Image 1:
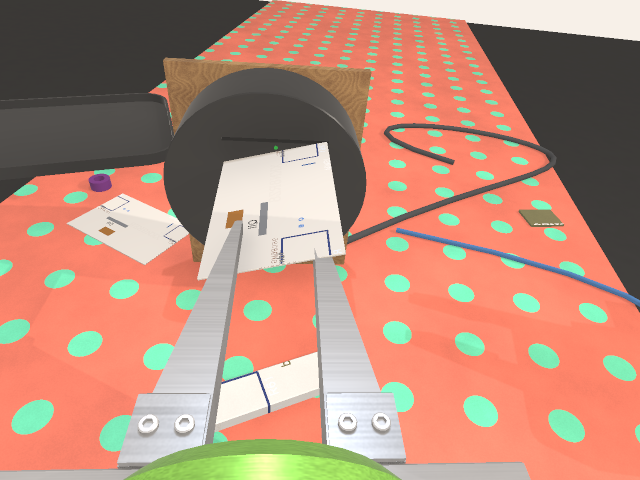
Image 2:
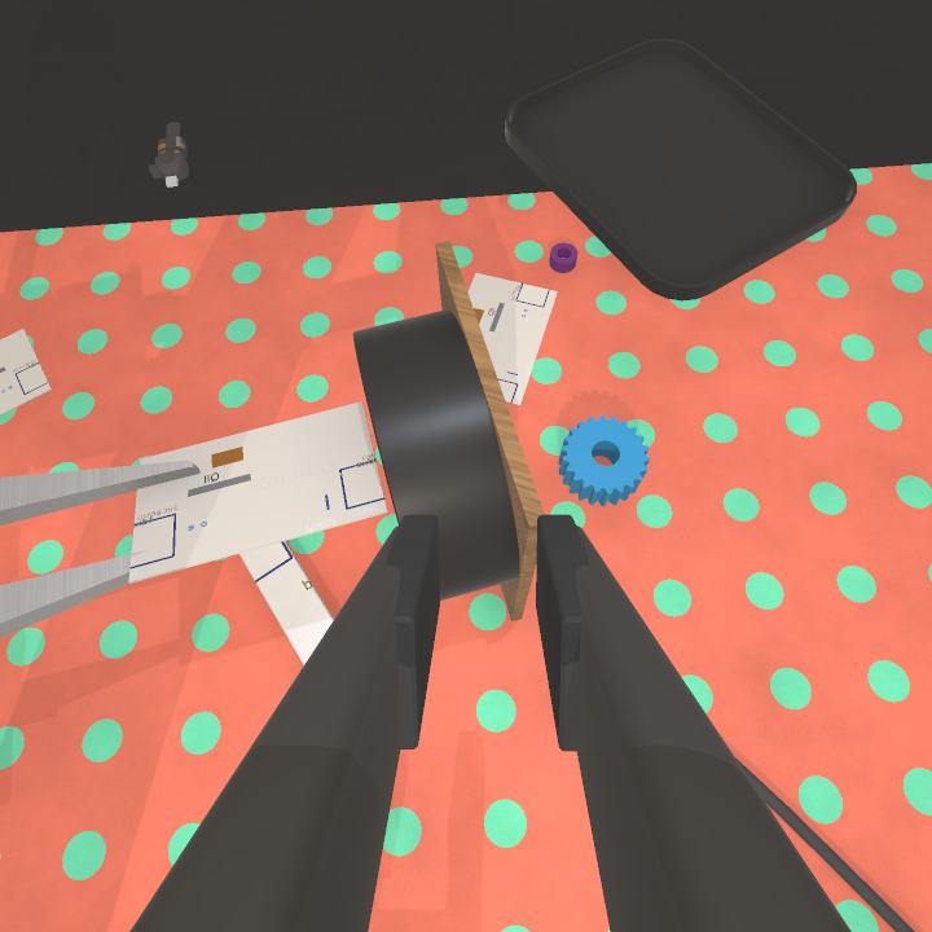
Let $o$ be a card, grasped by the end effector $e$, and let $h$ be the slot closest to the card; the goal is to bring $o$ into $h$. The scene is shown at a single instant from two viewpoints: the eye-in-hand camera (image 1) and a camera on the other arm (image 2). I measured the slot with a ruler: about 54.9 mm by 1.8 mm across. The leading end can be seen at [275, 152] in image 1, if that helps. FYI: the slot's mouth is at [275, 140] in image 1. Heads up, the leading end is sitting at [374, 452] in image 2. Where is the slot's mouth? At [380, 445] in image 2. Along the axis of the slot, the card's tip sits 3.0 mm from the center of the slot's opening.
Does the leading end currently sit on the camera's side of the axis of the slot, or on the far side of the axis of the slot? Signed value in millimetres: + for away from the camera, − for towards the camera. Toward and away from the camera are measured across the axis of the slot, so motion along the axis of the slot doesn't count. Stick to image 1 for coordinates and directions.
5

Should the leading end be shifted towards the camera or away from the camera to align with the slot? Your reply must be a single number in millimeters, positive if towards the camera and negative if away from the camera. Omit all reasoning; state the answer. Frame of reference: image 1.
5

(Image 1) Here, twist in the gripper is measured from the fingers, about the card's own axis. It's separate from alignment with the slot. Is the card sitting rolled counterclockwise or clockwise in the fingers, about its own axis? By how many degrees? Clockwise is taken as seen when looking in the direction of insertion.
Counterclockwise, 14°

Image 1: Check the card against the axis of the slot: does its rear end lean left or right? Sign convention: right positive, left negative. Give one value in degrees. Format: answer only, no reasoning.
1

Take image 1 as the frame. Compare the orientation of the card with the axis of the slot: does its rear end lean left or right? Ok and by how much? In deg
Right, 1°

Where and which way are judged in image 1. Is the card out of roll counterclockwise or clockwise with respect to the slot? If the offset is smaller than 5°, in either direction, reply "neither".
Counterclockwise

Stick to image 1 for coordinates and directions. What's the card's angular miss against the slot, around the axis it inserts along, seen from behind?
14 degrees counterclockwise
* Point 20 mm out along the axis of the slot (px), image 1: [274, 159]
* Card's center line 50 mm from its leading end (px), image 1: [273, 208]
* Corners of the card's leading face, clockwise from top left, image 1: [226, 161], [324, 142], [324, 143], [227, 162]
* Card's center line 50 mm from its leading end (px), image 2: [237, 489]
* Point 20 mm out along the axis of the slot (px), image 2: [324, 459]
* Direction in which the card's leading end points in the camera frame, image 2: [0.96, -0.26, 0.08]
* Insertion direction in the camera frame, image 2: [0.96, -0.25, 0.08]
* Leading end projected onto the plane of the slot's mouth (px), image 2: [382, 450]
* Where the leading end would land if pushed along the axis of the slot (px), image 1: [275, 149]
